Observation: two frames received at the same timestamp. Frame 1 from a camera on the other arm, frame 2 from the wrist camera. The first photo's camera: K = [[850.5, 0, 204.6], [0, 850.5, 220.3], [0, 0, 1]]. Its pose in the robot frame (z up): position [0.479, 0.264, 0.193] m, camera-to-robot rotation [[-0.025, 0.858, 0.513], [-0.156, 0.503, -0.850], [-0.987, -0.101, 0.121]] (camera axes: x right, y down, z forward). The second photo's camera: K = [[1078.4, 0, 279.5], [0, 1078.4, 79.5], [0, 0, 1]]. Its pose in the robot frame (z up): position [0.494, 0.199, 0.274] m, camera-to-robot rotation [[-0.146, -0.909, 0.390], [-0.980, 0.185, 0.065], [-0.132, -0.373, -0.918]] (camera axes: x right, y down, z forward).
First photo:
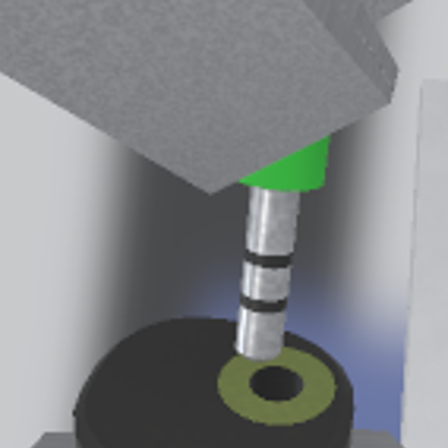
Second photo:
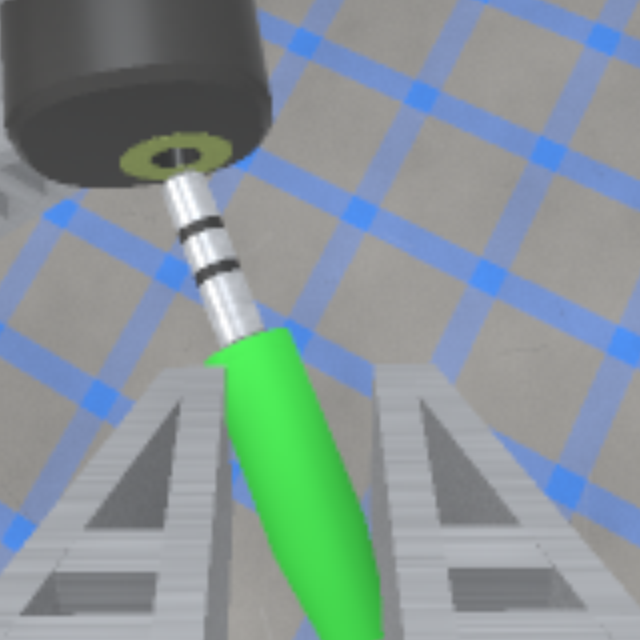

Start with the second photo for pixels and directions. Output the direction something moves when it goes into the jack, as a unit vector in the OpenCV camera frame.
[-0.15, -0.89, 0.43]

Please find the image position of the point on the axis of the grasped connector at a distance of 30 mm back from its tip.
[333, 572]

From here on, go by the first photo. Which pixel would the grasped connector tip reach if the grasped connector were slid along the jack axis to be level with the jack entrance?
[257, 378]

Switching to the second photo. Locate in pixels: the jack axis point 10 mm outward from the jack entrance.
[191, 279]

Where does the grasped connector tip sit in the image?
[180, 177]

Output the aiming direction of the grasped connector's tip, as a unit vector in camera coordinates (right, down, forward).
[-0.38, -0.85, 0.38]

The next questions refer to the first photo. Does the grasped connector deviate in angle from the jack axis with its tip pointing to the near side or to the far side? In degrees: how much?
Near side, 12.6°

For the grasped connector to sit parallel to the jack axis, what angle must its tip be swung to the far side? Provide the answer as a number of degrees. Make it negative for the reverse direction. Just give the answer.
+12.6

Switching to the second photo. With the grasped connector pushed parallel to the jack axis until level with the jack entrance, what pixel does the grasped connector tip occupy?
[177, 149]

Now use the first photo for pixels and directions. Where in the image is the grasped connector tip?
[257, 354]

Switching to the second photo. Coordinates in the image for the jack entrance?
[176, 157]

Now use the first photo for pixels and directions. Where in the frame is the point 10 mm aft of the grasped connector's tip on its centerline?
[271, 230]

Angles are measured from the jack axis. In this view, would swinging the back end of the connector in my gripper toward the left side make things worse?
No

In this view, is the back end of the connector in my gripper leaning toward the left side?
No

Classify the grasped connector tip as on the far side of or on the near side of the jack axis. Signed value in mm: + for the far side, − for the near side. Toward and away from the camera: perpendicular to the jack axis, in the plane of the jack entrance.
+0.5

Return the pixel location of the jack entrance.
[276, 383]

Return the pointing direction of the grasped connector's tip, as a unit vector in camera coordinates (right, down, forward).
[-0.08, 0.95, 0.30]
